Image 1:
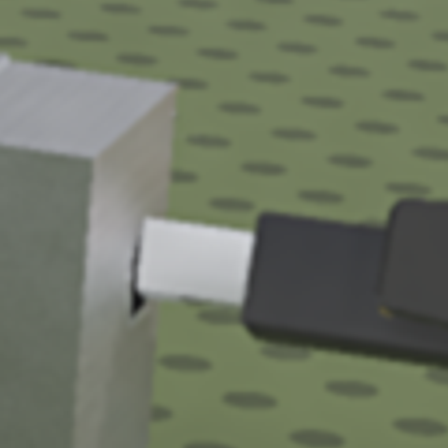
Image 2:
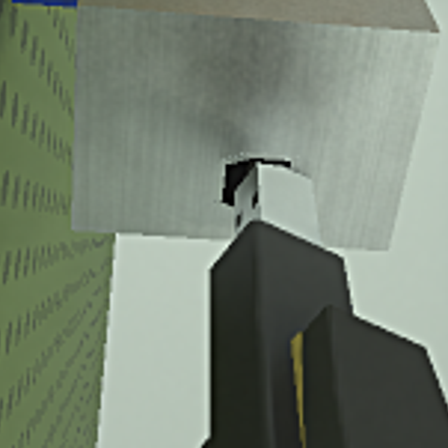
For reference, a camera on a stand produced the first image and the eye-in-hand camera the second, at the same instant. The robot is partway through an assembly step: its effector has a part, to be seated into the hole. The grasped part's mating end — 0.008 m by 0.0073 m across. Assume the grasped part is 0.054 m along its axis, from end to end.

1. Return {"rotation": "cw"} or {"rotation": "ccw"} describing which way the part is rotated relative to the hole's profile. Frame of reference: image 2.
{"rotation": "cw"}
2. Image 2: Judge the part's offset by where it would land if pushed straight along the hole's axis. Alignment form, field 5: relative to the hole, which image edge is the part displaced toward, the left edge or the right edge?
Right edge
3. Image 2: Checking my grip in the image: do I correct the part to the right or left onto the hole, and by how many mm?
Left, 2 mm
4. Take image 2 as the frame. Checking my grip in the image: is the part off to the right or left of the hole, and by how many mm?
Right, 2 mm
